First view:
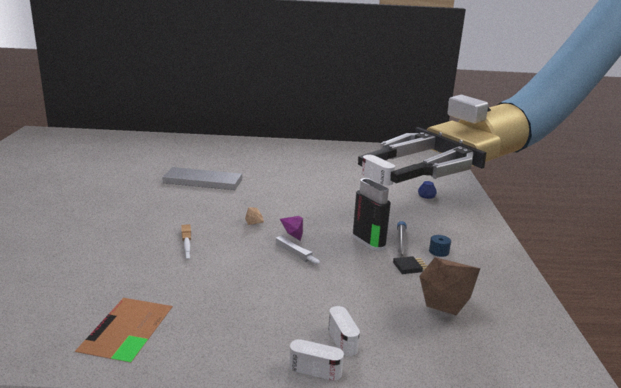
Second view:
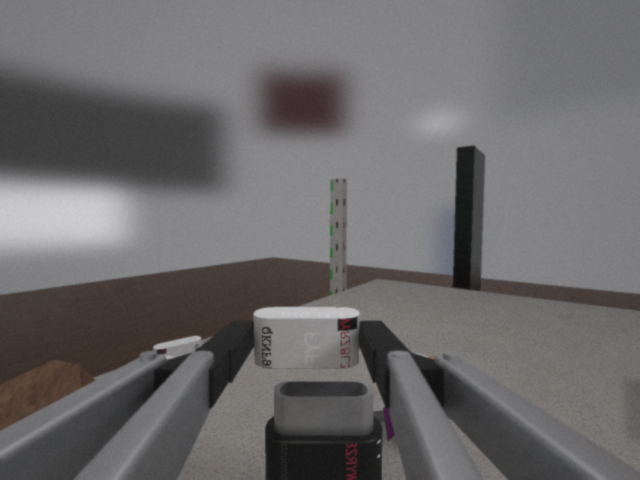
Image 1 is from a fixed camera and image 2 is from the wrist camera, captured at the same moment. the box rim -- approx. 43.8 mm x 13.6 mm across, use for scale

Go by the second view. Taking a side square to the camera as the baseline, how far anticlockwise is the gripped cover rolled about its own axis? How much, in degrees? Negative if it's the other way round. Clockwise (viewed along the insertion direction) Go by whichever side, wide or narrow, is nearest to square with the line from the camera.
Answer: -2

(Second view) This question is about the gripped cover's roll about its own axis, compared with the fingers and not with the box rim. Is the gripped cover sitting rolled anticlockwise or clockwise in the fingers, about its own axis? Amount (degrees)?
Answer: 0 deg

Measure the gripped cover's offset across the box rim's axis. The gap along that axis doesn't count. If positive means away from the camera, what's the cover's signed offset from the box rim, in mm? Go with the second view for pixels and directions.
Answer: +4 mm

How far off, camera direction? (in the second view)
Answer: 4 mm too far from the camera.
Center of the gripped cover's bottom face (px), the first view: (377, 178)
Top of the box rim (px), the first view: (374, 184)
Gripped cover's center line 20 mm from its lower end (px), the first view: (378, 162)
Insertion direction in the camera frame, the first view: [-0.04, 0.92, 0.40]
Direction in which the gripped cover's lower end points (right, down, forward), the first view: [-0.04, 0.92, 0.40]
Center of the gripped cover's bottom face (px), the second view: (306, 360)
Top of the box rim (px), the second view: (323, 388)
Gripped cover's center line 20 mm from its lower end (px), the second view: (306, 316)
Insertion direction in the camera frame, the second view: [0.00, 1.00, 0.07]
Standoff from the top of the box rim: 11 mm
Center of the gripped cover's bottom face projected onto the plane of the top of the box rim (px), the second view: (307, 384)
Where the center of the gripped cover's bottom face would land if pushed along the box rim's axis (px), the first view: (376, 187)
